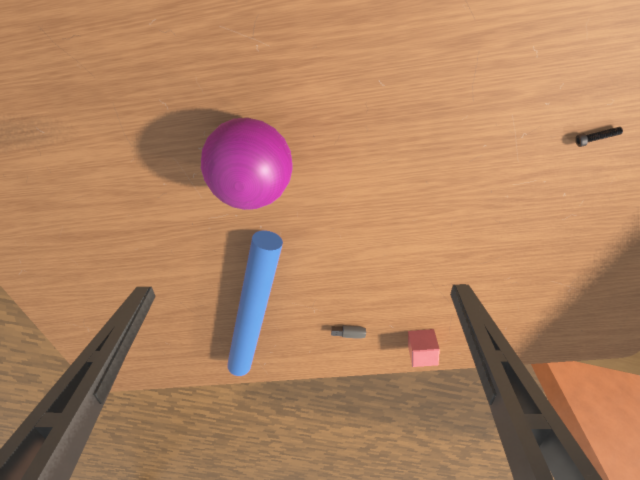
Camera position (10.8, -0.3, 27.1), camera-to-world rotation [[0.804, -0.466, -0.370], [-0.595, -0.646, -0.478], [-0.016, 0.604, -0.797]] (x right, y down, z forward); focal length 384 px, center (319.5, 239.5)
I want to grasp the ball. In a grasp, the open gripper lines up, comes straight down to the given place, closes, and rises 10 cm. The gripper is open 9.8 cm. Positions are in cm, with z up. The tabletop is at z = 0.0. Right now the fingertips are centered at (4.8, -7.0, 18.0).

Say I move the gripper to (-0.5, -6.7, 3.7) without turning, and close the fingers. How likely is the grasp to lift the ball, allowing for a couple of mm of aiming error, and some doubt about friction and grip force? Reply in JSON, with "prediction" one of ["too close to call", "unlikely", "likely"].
{"prediction": "likely"}
